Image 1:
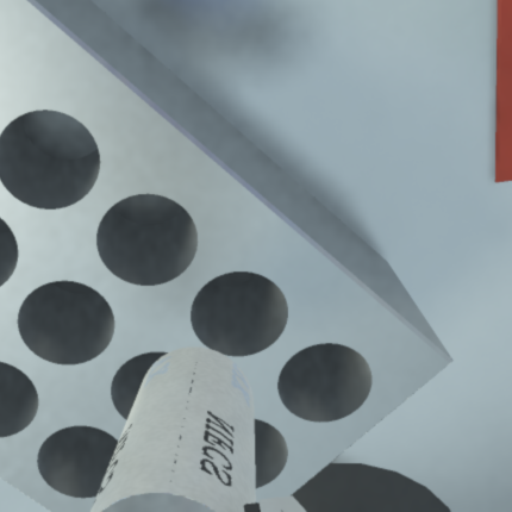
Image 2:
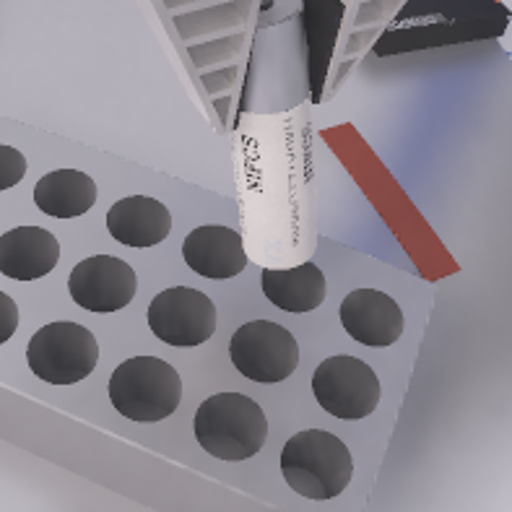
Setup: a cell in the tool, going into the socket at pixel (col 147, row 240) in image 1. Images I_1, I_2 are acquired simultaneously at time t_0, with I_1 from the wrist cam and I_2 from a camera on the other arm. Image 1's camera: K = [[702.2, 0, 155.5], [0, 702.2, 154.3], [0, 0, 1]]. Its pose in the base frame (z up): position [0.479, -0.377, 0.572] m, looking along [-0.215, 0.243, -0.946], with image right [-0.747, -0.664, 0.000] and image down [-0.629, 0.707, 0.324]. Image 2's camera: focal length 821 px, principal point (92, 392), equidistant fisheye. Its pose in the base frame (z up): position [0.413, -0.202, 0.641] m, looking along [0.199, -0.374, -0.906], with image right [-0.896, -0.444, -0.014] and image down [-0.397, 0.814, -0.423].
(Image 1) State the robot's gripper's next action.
Swing the cell's back end 7° to the right and 16° away from the viewer, pivoting on its tip. Shift the cell 7.5 mm to the left and 17.4 mm toward the viewer. Then slide it straight in.
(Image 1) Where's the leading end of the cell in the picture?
(196, 402)
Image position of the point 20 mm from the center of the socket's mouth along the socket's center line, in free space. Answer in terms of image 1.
(145, 297)
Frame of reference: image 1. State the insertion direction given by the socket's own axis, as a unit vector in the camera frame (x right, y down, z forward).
[0.00, -0.32, 0.95]
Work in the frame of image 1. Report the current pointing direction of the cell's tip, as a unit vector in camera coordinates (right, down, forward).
[0.13, -0.05, 0.99]
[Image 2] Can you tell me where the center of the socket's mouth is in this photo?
(215, 251)
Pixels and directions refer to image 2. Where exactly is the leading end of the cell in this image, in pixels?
(280, 245)
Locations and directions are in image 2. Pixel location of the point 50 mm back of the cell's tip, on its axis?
(265, 69)
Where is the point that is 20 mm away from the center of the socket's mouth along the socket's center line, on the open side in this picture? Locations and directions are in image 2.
(224, 207)
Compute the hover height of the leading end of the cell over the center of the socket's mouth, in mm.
23.5 mm
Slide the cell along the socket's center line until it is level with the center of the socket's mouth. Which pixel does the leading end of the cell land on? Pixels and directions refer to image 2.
(264, 295)
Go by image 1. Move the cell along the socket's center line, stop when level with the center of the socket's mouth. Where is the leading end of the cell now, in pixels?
(189, 321)
